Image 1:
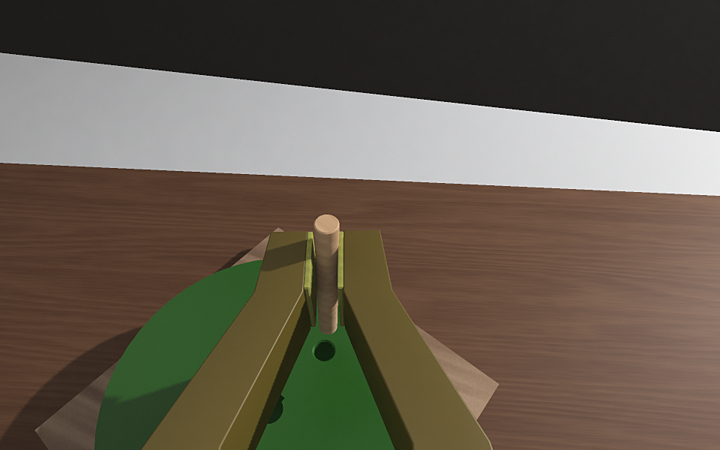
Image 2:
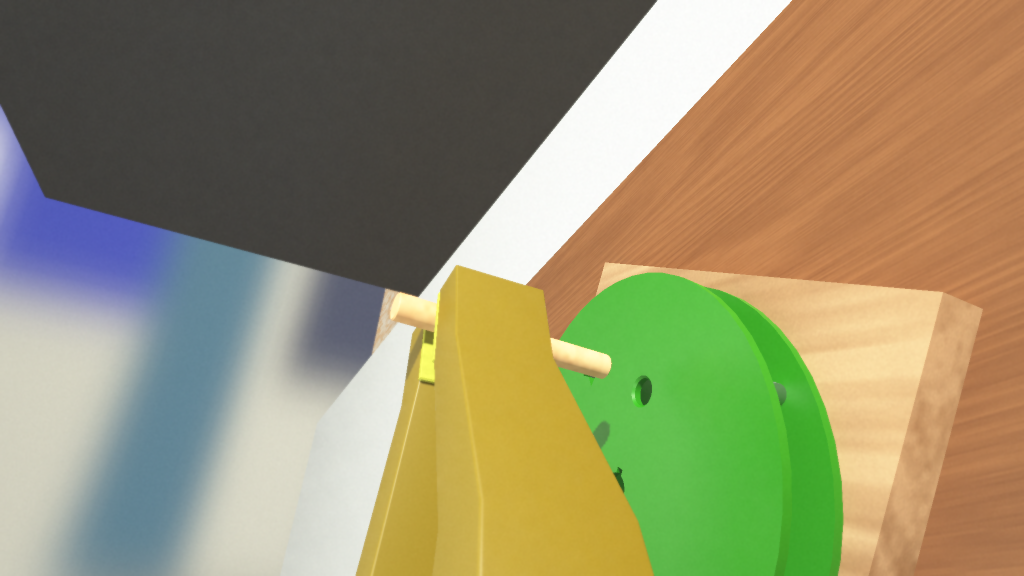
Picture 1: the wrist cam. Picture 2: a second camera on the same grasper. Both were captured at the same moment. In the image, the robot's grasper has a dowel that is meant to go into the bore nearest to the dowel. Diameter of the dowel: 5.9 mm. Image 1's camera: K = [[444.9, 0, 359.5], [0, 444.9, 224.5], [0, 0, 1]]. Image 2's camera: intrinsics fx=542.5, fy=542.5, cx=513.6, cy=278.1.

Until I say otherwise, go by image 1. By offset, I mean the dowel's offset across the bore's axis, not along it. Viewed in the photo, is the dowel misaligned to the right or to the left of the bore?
Right
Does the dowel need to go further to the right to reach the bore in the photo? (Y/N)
N
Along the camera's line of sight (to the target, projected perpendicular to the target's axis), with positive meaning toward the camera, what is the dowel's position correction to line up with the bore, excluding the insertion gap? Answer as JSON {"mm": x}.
{"mm": 2.7}
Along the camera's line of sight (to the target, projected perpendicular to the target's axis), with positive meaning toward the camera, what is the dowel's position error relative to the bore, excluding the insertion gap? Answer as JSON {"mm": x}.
{"mm": -2.7}
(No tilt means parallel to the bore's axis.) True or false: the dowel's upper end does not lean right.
false
